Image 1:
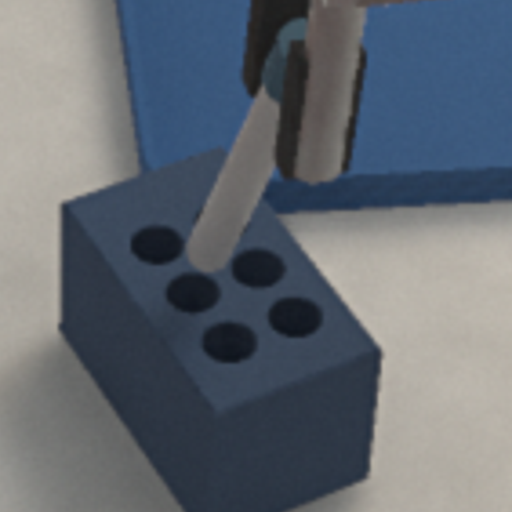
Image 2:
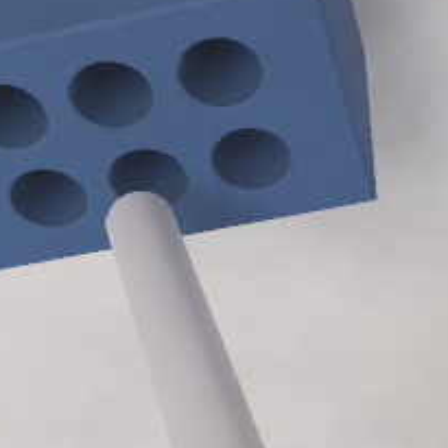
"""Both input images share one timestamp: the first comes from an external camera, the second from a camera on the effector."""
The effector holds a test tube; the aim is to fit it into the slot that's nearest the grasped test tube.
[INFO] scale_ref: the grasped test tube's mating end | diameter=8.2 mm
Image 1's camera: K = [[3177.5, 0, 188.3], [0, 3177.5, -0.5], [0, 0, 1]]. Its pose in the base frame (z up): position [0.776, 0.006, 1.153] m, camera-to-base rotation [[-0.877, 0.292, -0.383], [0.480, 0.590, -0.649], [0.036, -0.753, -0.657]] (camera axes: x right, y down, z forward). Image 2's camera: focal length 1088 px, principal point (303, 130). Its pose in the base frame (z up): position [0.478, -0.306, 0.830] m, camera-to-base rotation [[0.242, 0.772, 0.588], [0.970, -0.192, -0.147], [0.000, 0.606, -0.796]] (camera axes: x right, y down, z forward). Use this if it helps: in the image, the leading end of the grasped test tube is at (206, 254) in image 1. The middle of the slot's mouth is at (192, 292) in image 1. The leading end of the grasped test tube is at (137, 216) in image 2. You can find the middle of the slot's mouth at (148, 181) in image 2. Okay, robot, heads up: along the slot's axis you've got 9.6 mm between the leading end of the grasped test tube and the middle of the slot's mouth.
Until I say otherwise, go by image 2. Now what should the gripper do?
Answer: Swing the test tube's rear end 16° left and 10° to the far side, pivoting on its tip. Move the test tube 2 mm to the far side. Then guide it straight in.
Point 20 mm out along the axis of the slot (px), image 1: (196, 216)
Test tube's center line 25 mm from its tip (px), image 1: (237, 190)
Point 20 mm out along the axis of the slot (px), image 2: (129, 290)
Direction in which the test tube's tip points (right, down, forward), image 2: [-0.31, -0.49, 0.82]
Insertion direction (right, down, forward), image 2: [0.00, -0.61, 0.80]
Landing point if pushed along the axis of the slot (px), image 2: (146, 167)
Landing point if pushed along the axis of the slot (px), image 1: (204, 290)
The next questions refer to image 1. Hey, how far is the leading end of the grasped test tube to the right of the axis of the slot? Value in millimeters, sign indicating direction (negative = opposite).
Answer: 2
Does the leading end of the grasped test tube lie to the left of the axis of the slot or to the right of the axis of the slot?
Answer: Right
